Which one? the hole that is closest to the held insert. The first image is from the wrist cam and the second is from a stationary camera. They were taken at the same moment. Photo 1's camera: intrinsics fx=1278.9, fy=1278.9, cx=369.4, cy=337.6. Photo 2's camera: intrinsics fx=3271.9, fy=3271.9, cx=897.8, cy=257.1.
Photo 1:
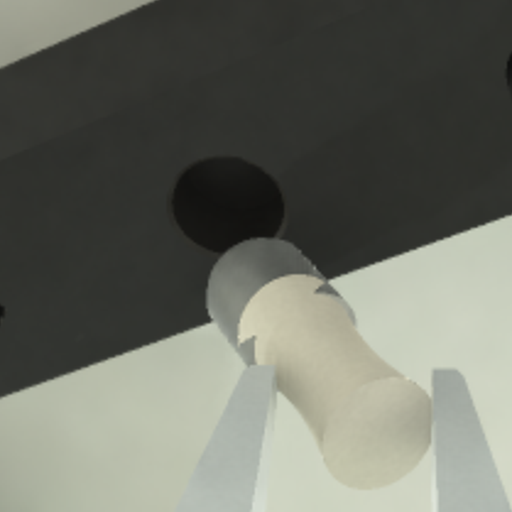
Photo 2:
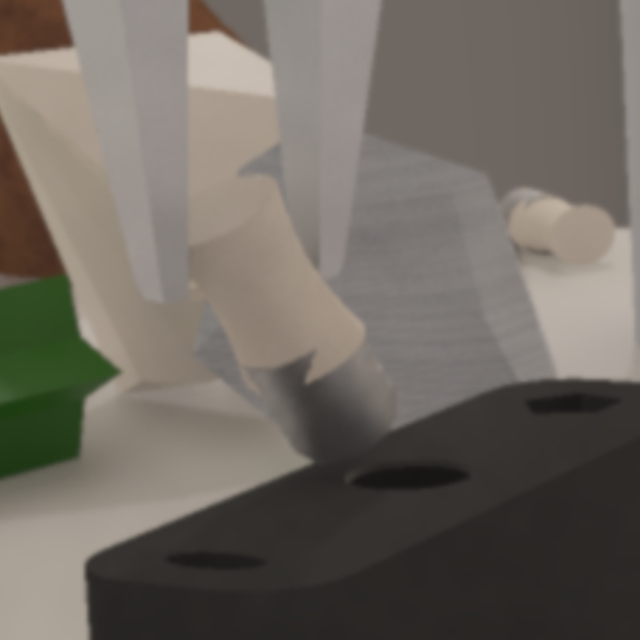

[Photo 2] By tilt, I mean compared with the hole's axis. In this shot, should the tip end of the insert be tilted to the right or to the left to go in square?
It should be tilted to the left.
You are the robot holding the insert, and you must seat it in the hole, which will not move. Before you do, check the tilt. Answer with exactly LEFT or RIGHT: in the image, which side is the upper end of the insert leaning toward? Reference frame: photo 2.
LEFT
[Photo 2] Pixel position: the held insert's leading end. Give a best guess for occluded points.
(352, 432)
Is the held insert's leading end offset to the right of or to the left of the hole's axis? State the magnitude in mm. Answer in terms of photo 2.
Left, 6.1 mm
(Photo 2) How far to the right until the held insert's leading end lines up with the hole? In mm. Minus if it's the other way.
6.1
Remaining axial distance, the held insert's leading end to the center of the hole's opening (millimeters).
4.3 mm
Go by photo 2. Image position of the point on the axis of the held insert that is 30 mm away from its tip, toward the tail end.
(221, 220)
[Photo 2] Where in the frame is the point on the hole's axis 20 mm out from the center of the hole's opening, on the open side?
(401, 298)
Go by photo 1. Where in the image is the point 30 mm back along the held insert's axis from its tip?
(373, 427)
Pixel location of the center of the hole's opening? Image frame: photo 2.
(410, 474)
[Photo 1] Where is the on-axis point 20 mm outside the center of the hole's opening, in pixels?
(206, 308)
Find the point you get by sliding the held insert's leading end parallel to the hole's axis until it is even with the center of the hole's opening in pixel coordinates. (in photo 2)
(354, 469)
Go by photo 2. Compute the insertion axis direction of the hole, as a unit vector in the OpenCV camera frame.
[0.02, 0.99, 0.17]
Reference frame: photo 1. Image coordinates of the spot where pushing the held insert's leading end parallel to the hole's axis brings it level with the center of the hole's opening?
(254, 258)
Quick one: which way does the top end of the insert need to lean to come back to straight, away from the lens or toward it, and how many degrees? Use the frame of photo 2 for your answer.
Away from the lens, 17°
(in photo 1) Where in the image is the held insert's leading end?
(250, 278)
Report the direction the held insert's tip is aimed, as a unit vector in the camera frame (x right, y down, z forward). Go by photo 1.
[-0.48, -0.54, 0.69]
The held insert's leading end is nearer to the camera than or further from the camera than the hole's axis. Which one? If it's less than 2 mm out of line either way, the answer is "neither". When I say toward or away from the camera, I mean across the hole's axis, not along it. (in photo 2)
Further
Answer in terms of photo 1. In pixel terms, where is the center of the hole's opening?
(227, 209)
